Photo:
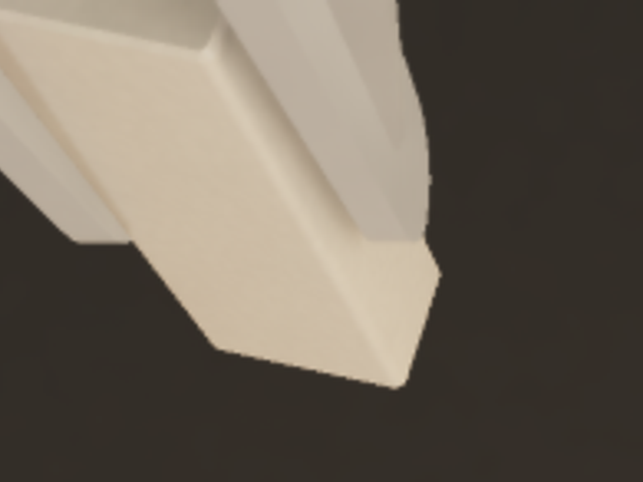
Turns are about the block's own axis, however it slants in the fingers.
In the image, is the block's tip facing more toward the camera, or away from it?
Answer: Away
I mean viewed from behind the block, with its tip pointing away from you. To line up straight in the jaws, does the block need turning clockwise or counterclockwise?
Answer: Counterclockwise
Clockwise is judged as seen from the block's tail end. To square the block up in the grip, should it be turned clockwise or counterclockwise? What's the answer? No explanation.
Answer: Counterclockwise
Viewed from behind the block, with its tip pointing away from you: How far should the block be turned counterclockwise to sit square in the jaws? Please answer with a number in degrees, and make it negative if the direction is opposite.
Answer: 13
